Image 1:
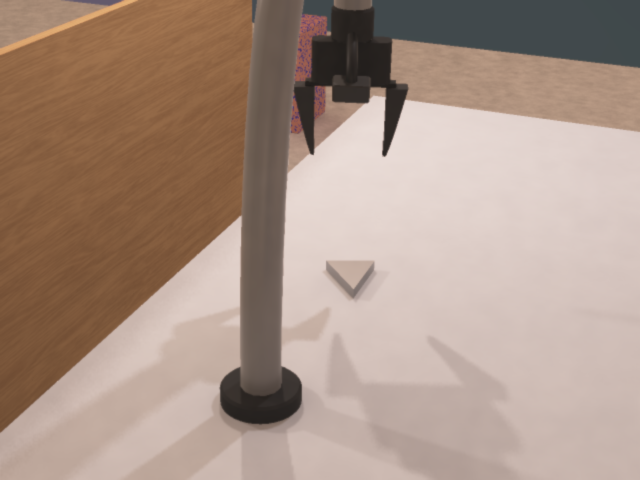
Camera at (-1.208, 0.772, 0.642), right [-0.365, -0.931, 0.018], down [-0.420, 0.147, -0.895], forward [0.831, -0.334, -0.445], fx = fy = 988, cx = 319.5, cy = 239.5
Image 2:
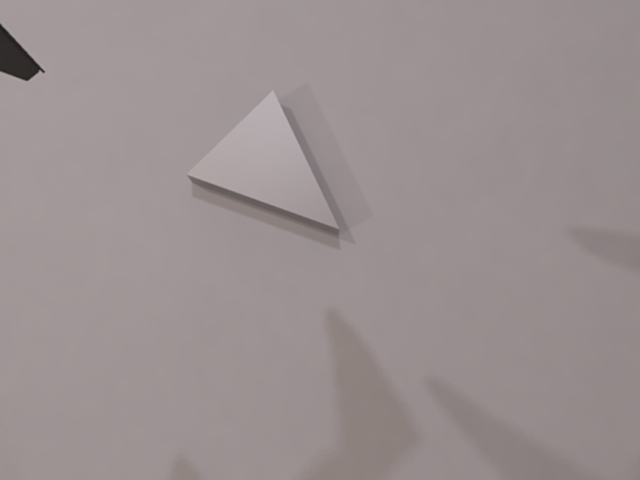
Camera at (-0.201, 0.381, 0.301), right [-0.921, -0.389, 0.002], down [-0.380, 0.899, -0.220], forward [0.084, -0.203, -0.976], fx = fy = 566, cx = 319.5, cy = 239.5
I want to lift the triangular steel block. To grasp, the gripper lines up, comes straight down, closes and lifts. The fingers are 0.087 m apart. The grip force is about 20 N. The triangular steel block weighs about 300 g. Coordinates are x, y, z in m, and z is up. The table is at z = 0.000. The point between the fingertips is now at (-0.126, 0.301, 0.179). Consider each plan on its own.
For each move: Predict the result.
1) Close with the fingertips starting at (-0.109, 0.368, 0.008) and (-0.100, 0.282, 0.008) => It slips out as the fingers close.
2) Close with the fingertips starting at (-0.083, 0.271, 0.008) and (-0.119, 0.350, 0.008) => It slips out of the fingers as they lift.
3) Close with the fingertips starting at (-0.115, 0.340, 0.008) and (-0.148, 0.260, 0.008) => It's held firmly, and lifts cleanly.
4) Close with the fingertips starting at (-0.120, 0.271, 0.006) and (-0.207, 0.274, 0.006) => A finger hits the triangular steel block on the way in.
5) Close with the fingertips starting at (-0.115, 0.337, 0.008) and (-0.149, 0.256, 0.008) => It's held firmly, and lifts cleanly.
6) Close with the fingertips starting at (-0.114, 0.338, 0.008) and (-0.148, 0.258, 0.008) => It's held firmly, and lifts cleanly.
